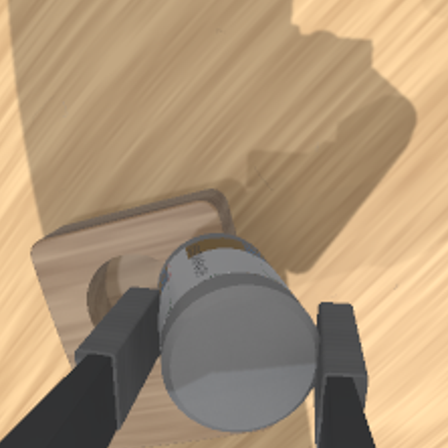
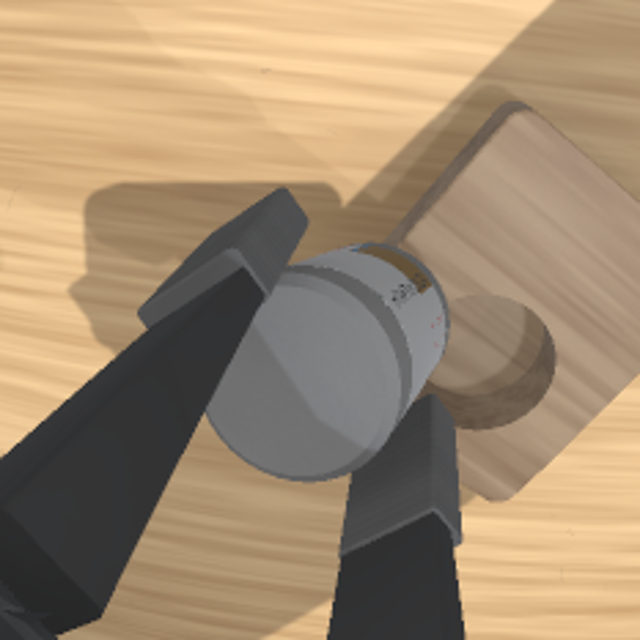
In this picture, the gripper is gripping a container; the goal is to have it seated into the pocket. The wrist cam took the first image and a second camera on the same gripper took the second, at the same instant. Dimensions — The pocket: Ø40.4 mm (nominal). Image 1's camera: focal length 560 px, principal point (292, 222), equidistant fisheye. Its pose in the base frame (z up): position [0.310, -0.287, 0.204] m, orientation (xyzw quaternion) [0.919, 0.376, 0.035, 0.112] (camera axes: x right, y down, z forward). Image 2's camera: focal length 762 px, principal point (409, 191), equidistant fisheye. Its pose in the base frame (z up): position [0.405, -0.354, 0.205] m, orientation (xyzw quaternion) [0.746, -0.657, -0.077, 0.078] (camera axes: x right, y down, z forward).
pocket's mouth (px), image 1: (138, 307)
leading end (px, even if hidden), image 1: (215, 288)
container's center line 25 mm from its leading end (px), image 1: (225, 315)
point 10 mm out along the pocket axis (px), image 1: (130, 318)
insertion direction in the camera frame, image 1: [0.02, -0.23, 0.97]
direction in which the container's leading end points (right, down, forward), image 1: [-0.24, -0.19, 0.95]
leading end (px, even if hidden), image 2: (373, 319)
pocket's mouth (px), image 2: (480, 365)
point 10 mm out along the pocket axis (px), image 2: (483, 382)
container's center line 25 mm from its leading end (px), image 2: (344, 341)
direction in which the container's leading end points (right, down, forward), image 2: [0.20, -0.03, 0.98]
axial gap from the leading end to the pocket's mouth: 9.7 mm
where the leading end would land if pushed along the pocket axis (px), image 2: (375, 305)
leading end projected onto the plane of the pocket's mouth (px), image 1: (219, 279)
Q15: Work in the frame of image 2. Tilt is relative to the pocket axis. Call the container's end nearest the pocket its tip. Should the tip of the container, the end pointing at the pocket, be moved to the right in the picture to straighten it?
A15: No
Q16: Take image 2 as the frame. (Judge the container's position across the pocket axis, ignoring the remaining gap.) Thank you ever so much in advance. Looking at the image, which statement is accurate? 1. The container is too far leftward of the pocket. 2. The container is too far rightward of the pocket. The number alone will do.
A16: 1
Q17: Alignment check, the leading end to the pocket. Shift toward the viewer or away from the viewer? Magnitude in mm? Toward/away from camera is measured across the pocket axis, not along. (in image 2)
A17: away, 18.1 mm
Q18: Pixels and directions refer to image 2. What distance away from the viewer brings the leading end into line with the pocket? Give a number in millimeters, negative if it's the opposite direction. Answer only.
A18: 18.1
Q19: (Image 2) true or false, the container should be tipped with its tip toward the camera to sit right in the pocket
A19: true
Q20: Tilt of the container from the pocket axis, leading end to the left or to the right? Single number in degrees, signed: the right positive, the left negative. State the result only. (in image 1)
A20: -15.2
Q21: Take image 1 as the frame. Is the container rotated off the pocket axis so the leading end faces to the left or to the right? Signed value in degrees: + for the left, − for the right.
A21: 15.2
